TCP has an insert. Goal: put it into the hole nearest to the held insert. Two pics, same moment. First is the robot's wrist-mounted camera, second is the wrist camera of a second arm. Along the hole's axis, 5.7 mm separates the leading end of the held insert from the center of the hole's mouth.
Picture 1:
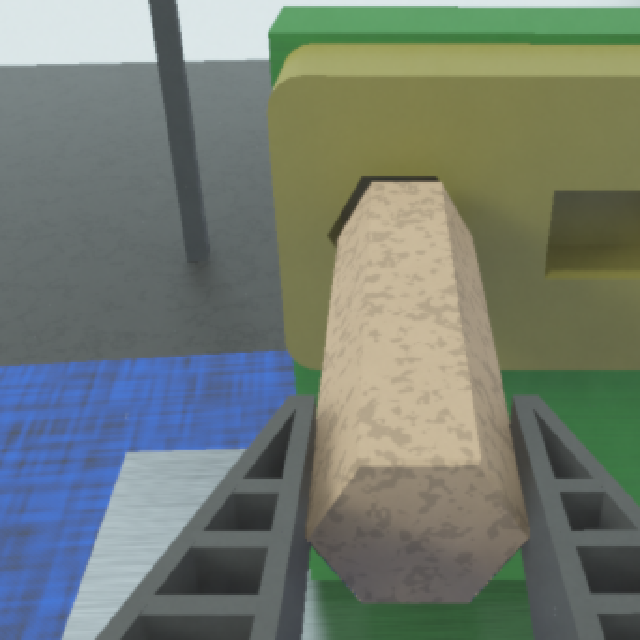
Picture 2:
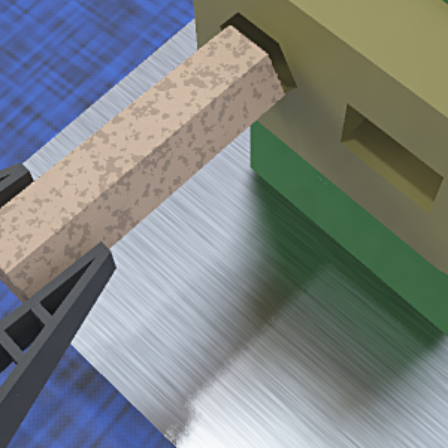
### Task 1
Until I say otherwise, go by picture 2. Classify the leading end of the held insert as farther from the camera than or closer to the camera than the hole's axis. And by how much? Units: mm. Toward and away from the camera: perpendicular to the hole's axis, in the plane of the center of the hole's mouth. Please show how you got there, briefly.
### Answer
Picture 2: leading end at [249, 64], hole at [257, 56]
Picture 1: leading end at [405, 237], hole at [398, 235]
Let g be the gap along the axis, d the offset away from picture 2's camera, and s the offset downward in picture 2
s ≈ 0.5 mm
In picture 2 it looks 4.0 mm out along the axis: 0.9 g + 0.43 d = 4.0
In picture 1 it looks 0.4 mm out along the axis: 0.42 g + 0.8 d + 0.43 s = 0.4
Solving: g = 5.8 mm, d = -2.8 mm
Answer: Closer, 2.8 mm
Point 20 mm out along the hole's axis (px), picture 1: [399, 270]
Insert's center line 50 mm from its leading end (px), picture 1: [409, 339]
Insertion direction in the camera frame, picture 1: [-0.01, -0.55, 0.83]
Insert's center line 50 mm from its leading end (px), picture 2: [142, 154]
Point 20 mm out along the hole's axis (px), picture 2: [217, 89]
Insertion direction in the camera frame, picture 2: [0.69, -0.60, 0.40]
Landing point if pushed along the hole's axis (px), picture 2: [261, 55]
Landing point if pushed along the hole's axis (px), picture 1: [405, 227]
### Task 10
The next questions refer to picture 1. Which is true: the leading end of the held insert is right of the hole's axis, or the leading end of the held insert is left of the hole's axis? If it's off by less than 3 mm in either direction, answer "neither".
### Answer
neither
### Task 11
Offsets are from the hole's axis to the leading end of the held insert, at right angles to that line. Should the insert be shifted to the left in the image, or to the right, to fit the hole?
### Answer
It should be shifted to the left.
